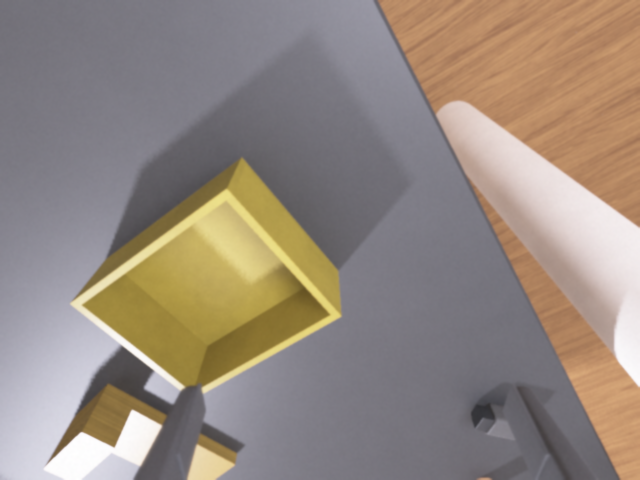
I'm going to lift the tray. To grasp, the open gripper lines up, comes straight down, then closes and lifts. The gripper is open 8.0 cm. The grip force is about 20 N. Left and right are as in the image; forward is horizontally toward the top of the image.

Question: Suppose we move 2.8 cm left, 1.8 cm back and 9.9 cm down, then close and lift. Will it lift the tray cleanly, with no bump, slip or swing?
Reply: No

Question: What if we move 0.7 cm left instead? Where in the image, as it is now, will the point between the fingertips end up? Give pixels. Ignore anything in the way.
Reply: (328, 396)

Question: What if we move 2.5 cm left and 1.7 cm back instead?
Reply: (263, 437)

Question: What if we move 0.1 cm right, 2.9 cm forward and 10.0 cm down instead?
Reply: (344, 163)

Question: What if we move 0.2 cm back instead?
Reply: (353, 402)

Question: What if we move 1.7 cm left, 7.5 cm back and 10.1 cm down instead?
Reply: (306, 342)

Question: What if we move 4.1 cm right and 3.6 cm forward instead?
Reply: (547, 286)
